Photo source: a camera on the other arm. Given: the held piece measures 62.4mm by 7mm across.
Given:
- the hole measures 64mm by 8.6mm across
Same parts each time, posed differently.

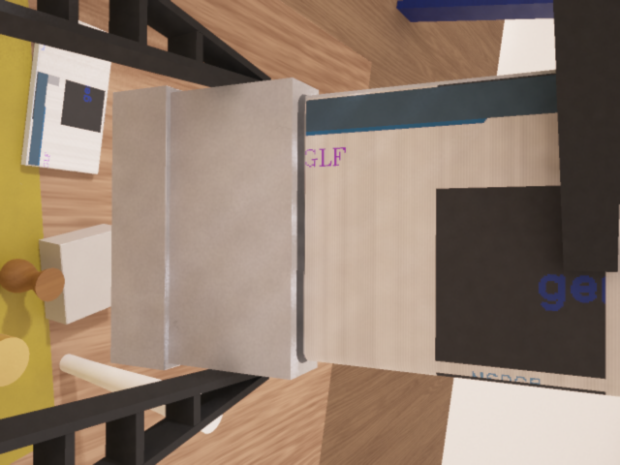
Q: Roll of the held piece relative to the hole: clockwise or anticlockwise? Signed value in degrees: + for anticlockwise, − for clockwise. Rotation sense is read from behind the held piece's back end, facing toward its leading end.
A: 0
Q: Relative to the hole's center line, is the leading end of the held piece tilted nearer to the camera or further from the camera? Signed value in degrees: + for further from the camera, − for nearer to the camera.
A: 0
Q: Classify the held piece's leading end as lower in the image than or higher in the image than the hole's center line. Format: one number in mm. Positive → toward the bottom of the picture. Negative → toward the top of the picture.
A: 0
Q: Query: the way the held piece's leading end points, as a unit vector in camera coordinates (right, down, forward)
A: [-0.89, 0.00, 0.45]

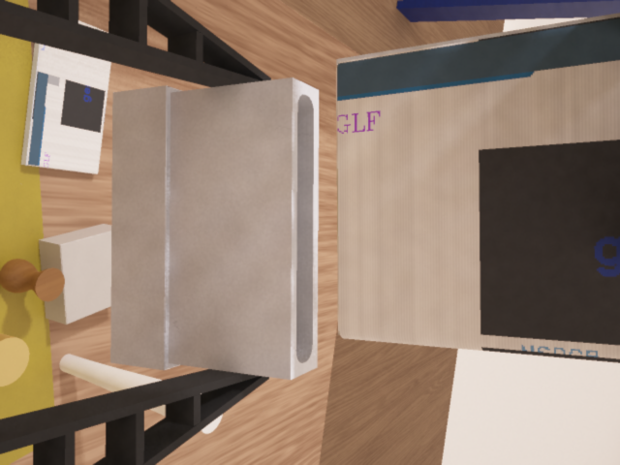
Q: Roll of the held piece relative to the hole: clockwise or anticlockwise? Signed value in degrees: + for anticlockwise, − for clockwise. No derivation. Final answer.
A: 0
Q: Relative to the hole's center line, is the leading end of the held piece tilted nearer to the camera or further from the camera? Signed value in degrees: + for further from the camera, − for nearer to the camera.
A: 2
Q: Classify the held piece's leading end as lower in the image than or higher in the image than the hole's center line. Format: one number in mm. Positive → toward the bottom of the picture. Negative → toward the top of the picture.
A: -7
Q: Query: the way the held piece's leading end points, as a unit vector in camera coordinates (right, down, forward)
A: [-0.88, 0.01, 0.48]
